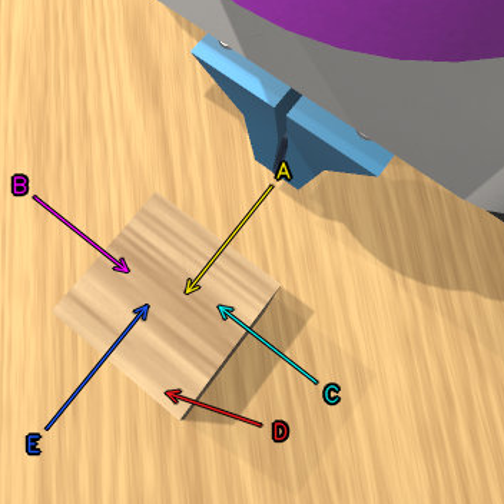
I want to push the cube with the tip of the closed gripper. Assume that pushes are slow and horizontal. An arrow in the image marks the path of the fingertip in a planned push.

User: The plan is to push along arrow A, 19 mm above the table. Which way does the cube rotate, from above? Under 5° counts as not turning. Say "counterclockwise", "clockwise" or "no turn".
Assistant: no turn
